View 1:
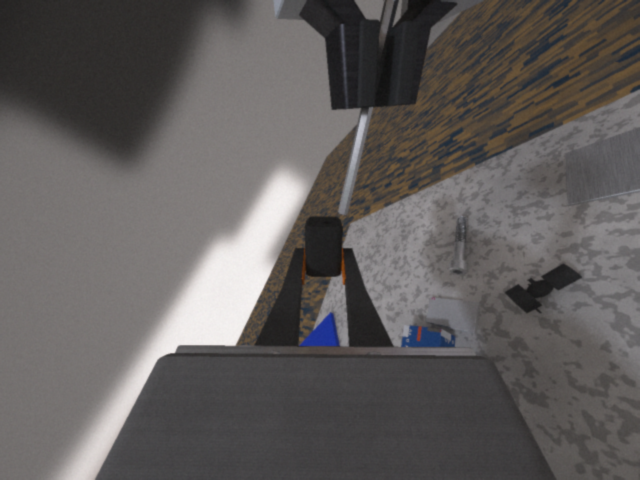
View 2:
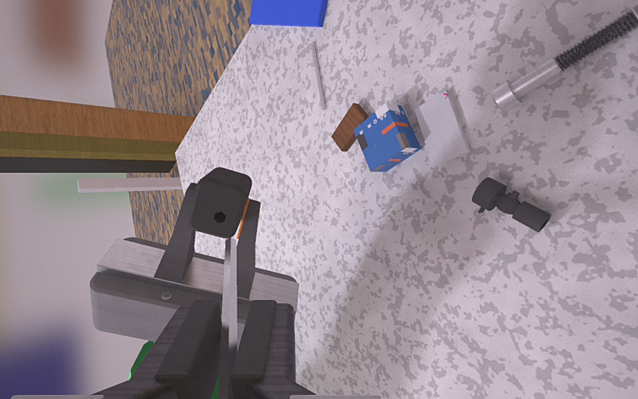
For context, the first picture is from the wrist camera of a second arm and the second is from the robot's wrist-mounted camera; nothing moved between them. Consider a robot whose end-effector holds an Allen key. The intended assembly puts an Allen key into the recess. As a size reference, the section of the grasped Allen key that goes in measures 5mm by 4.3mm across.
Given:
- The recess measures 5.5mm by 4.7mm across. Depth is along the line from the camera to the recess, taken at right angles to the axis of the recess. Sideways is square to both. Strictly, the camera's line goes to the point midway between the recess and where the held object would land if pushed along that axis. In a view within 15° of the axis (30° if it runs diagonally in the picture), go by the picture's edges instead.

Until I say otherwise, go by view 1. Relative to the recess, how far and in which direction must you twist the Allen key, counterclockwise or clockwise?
Twist it 12.8° clockwise.
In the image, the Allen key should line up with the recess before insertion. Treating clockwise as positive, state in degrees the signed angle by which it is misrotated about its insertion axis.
-12.8°
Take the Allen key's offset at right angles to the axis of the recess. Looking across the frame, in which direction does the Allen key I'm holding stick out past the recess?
To the right.
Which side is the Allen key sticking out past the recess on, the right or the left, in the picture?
right
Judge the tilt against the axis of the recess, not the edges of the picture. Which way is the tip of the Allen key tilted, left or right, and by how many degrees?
Left, 10.2 degrees
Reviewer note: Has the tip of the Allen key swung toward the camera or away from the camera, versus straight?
The tip has swung 5.8° away from the camera.
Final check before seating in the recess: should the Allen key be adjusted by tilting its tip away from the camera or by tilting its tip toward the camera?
It should be adjusted by tilting its tip 5.8° toward the camera.
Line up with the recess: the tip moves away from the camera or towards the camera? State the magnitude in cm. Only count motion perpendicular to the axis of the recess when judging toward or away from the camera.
0.6 cm away
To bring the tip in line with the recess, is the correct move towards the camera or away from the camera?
away
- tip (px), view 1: (342, 213)
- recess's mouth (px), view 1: (327, 222)
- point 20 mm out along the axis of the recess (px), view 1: (327, 186)
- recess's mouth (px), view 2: (219, 217)
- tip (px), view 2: (230, 242)
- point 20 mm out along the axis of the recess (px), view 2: (209, 233)
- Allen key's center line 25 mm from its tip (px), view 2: (230, 278)
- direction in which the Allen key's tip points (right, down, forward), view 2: [-0.23, -0.39, 0.89]
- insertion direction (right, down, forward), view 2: [-0.10, -0.25, 0.96]
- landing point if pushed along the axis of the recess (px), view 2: (233, 236)
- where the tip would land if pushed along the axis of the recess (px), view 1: (342, 226)
